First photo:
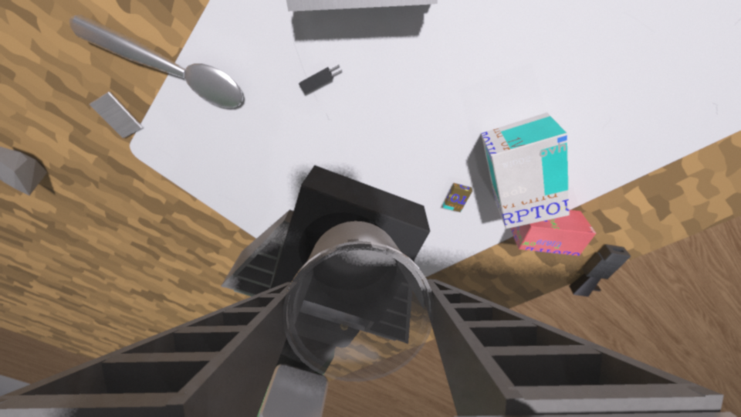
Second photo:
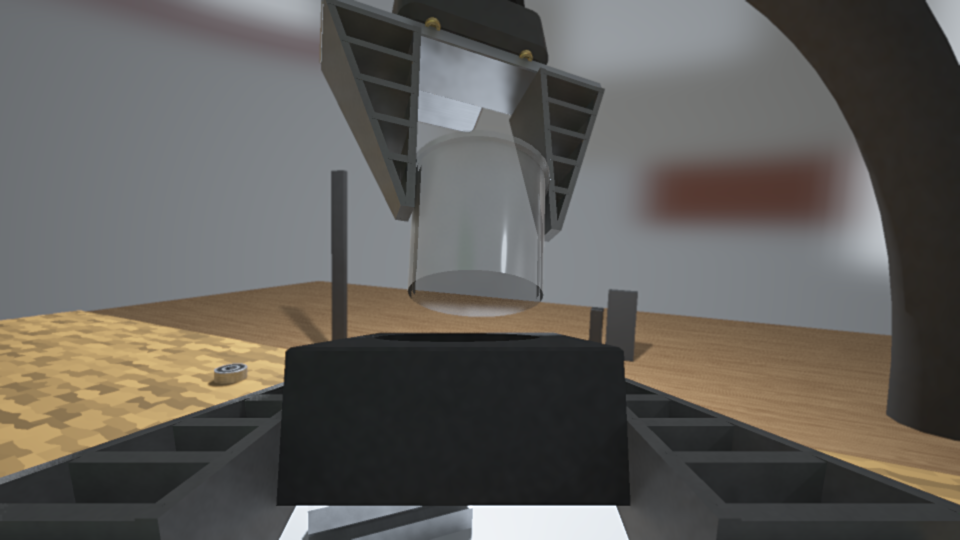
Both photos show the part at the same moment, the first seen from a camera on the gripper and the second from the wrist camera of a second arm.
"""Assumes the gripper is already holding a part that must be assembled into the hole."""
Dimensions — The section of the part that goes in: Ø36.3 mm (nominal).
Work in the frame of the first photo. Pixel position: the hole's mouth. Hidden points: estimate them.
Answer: x=345, y=253

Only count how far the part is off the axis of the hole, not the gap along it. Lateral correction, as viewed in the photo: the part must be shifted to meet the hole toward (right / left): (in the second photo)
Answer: Left

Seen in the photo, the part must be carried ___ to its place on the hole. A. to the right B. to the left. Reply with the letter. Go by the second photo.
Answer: B

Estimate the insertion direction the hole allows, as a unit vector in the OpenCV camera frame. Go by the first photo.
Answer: [0.05, -0.45, 0.89]

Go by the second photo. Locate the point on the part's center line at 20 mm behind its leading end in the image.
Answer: x=477, y=232

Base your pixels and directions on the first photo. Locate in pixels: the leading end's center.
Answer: x=355, y=264

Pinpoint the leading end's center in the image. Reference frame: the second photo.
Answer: x=475, y=296

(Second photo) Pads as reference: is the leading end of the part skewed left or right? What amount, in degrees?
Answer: 5 degrees left

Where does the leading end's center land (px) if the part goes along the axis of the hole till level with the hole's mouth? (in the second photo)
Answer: x=475, y=335

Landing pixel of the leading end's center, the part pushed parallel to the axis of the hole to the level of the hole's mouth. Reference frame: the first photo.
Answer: x=357, y=249

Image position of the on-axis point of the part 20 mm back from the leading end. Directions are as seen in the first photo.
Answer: x=357, y=286

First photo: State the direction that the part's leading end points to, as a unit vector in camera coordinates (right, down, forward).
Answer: [-0.08, -0.20, 0.98]

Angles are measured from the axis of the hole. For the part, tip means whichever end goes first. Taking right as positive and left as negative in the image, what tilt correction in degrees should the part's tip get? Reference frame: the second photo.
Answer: 2°

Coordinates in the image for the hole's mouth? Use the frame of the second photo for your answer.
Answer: x=458, y=336

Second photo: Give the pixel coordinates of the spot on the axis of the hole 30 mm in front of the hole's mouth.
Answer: x=458, y=222

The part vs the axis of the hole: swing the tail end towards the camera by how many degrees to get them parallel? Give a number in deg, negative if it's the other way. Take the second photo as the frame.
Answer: 17

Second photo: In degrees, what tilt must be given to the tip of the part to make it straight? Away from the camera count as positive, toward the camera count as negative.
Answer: +17°

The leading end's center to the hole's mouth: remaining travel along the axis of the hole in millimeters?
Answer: 10 mm

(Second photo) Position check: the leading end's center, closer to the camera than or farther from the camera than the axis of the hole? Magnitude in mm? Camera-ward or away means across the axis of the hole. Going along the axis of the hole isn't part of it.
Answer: 4 mm farther

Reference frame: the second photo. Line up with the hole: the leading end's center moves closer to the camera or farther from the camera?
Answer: closer

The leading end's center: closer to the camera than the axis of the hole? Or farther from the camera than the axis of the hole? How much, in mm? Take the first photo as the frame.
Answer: 3 mm closer
